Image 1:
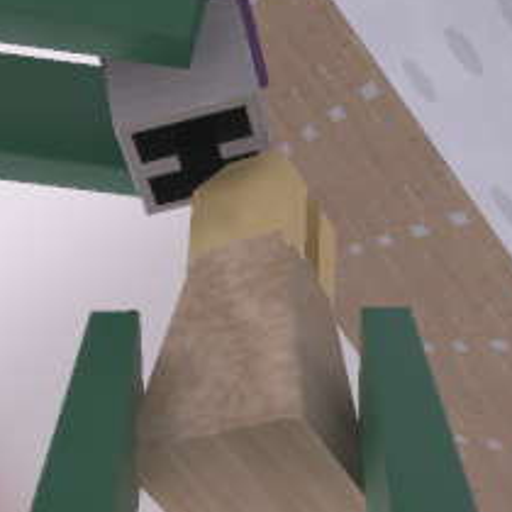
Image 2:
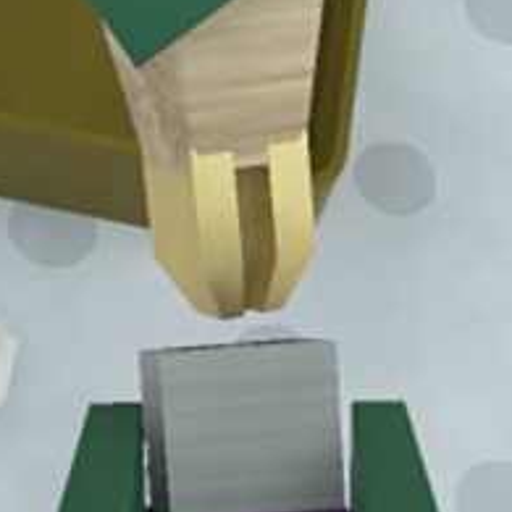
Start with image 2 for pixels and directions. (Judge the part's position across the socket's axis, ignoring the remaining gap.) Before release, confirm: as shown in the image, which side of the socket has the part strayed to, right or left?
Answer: Right
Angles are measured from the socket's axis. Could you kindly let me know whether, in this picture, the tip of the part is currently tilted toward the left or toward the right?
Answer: The tip is tilted toward the right.
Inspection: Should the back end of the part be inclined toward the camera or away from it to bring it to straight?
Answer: The back end should be inclined 11° away from the camera.
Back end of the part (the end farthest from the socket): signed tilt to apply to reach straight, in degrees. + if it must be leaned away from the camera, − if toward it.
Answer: 11°
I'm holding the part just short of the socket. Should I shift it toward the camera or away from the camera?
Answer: I should shift it toward the camera.
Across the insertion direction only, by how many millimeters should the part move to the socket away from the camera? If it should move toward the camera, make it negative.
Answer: -8.3 mm
